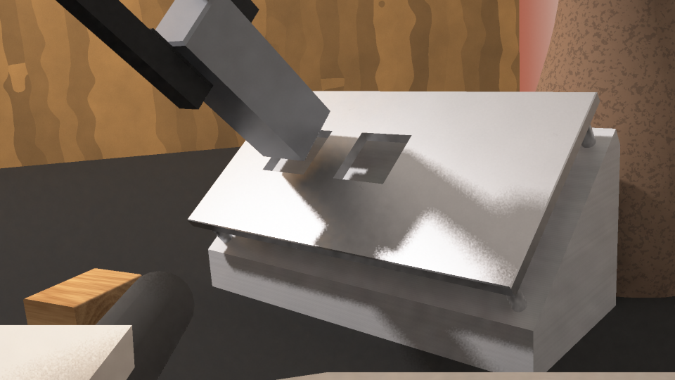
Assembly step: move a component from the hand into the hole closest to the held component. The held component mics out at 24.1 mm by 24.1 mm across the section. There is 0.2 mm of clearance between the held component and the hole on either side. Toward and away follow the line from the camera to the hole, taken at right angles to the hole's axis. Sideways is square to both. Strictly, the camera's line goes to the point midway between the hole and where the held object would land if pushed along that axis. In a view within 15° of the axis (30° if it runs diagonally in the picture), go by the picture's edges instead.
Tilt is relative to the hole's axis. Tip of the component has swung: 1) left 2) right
2

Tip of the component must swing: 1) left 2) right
1

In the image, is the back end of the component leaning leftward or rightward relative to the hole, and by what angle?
Leftward, 8°

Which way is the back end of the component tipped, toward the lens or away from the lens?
Toward the lens

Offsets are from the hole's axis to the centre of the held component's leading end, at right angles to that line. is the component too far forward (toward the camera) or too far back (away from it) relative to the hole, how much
too far forward, 5.8 mm

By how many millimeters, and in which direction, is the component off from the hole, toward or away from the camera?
5.8 mm toward the camera

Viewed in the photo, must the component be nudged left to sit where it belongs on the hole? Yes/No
Yes

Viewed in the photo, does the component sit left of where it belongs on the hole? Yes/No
No
